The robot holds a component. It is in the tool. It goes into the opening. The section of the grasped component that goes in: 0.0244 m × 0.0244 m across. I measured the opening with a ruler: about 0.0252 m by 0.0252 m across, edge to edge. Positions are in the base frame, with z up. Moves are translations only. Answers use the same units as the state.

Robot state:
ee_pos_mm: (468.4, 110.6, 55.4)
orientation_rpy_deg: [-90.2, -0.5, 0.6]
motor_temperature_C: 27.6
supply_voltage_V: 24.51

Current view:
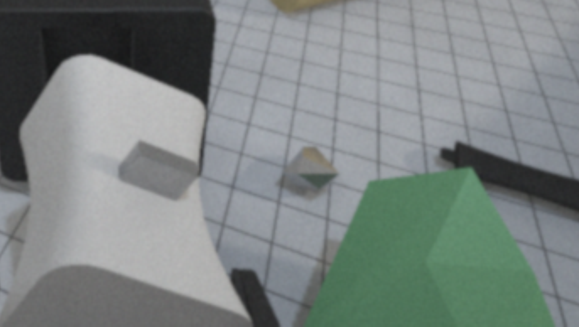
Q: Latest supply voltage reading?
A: 24.51 V

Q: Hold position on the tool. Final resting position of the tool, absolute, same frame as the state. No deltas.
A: (468.4, 110.6, 55.4)
